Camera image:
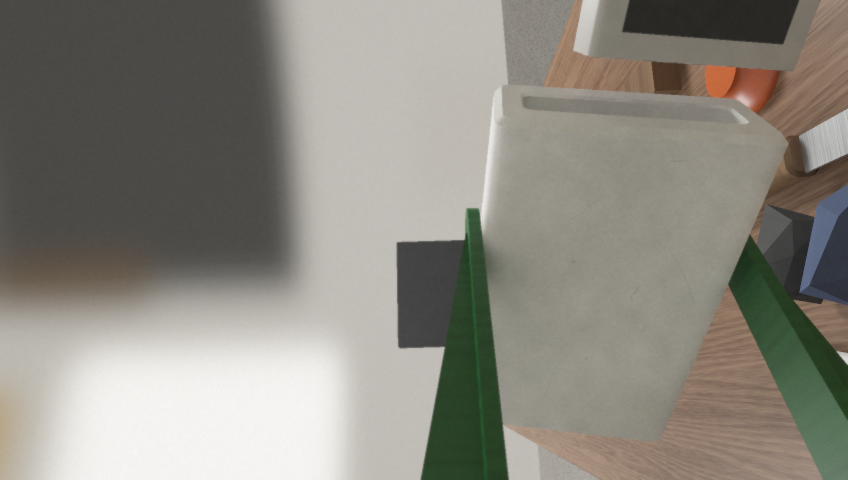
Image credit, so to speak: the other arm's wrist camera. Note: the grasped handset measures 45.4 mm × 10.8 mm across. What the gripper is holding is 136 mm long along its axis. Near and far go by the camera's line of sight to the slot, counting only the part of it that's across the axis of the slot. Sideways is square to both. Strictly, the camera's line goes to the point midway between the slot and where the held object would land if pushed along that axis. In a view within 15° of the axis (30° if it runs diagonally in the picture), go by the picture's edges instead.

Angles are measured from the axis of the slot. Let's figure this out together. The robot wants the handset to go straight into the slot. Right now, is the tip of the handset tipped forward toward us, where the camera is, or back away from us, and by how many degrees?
Forward toward us, 6.2 degrees.
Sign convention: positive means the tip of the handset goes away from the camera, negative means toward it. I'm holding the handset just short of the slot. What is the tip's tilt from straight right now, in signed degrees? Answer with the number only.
-6.2
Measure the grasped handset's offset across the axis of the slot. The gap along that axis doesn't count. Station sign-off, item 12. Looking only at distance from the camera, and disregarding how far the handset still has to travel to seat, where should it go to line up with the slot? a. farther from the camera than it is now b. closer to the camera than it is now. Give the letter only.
b
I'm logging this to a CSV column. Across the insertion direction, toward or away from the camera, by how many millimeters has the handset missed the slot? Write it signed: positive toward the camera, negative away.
-5
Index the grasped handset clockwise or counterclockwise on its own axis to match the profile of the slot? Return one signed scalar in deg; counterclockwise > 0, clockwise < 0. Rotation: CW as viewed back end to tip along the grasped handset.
-11.6
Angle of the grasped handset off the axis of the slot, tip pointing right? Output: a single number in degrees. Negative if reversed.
-0.1
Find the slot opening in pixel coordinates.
(628, 107)
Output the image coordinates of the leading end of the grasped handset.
(681, 60)
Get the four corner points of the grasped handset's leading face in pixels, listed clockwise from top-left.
(570, 50), (762, 63), (797, 71), (589, 57)
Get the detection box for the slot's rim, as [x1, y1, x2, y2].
[522, 93, 748, 123]
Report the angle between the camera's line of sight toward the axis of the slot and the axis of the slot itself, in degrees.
74.0
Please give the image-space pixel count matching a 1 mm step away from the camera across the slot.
1.3
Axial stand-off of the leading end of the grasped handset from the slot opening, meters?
0.010 m
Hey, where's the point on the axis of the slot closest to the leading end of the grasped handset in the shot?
(640, 60)
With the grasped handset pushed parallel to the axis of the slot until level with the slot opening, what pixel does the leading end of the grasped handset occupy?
(668, 107)
